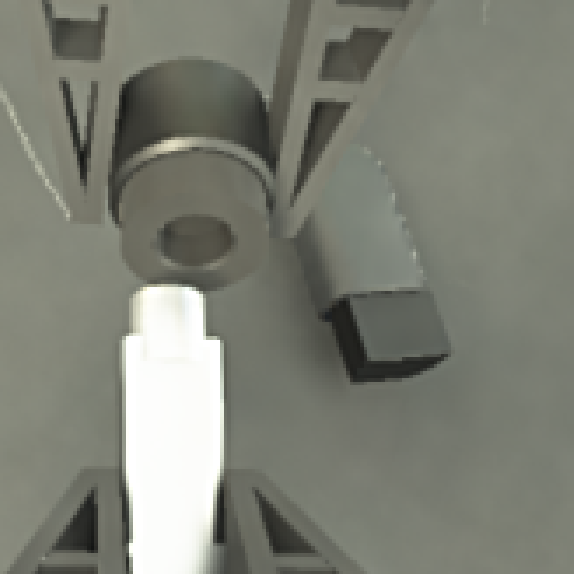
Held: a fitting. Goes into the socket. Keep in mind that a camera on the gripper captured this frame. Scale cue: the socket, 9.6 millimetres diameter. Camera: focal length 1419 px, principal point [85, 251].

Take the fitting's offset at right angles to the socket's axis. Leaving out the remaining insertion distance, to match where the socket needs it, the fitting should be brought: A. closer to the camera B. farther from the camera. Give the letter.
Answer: A

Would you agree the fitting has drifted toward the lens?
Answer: No

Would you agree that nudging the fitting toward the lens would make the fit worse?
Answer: No

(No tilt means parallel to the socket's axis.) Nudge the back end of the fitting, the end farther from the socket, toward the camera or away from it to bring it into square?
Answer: Toward the camera

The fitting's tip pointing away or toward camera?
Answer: toward

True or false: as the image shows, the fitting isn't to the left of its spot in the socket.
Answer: False

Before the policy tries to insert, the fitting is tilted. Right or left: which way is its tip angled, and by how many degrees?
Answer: Right, 1.8 degrees
